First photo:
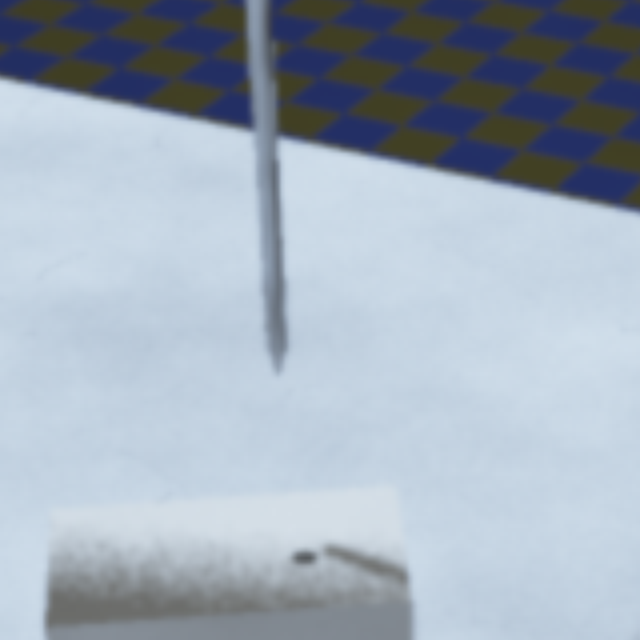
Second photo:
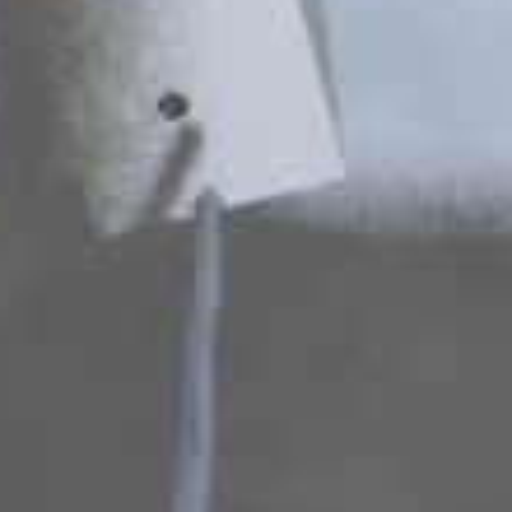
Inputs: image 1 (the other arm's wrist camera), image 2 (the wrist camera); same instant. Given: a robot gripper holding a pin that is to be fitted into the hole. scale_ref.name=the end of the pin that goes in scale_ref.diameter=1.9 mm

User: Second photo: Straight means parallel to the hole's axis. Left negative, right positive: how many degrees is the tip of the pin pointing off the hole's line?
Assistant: 2°
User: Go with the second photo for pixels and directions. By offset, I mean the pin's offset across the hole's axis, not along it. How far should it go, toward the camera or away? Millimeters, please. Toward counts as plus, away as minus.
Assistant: -2.1 mm
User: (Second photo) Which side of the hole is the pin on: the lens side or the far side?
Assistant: the lens side
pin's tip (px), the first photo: x=278, y=375
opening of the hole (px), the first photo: x=304, y=556
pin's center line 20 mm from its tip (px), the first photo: x=267, y=171
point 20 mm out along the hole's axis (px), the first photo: x=295, y=359
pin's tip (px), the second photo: x=209, y=185
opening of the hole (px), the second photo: x=173, y=107
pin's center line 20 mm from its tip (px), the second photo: x=200, y=337
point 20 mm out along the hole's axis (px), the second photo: x=174, y=235
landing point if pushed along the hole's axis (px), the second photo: x=206, y=80
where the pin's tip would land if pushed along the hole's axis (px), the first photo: x=287, y=540
